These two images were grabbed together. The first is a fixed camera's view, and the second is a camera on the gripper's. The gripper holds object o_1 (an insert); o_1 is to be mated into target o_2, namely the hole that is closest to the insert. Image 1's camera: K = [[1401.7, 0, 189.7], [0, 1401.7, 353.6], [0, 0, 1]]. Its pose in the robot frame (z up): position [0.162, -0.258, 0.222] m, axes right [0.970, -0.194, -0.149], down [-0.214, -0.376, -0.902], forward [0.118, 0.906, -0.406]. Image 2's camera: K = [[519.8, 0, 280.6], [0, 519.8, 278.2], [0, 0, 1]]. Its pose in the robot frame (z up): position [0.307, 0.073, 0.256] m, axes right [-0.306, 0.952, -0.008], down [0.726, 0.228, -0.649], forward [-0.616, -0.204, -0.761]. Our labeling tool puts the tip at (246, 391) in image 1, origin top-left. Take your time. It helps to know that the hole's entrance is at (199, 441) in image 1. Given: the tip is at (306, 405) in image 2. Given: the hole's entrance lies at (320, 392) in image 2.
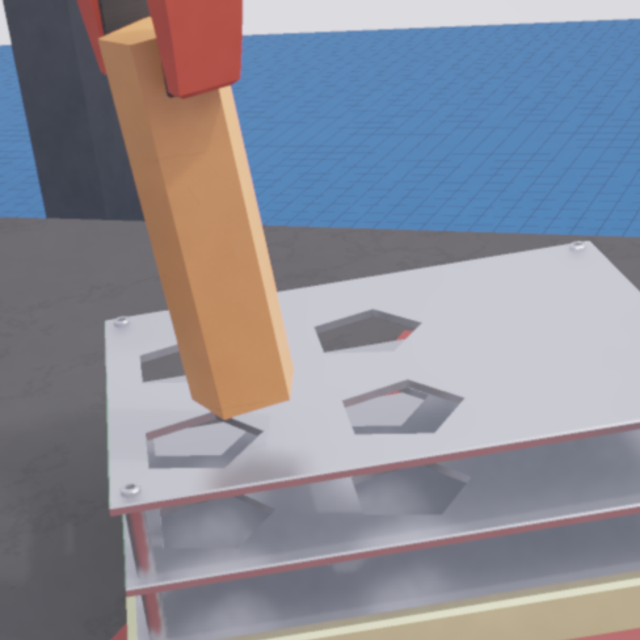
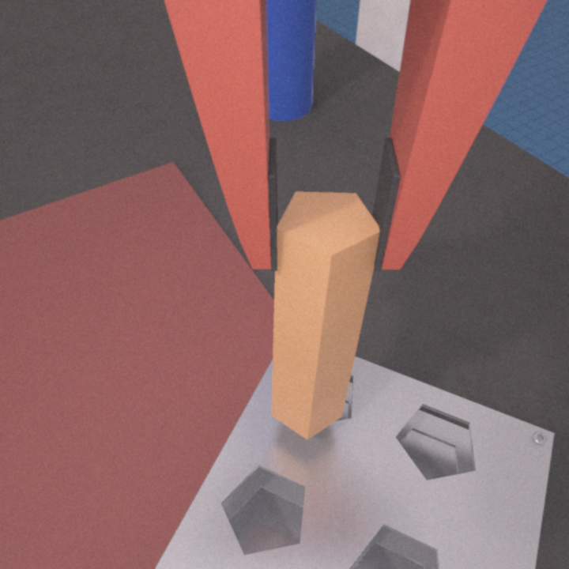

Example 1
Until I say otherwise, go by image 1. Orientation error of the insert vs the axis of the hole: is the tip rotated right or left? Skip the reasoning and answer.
right
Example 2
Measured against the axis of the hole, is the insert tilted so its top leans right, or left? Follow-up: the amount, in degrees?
left, 5°
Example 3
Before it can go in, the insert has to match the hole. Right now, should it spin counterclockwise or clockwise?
clockwise
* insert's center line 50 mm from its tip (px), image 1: (201, 205)
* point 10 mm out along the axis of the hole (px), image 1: (193, 406)
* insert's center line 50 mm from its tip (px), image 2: (315, 323)
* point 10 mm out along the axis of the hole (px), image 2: (321, 381)
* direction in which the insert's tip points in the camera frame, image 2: [-0.03, 0.70, 0.71]
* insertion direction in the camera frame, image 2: [0.01, 0.65, 0.76]
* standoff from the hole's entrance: 12.3 mm
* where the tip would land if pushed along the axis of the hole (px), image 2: (305, 419)
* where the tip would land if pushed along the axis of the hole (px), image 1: (253, 434)
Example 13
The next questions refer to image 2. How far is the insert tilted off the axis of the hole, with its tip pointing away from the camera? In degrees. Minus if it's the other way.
-4
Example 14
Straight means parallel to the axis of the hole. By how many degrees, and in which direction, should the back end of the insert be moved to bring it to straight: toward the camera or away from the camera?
4°, toward the camera
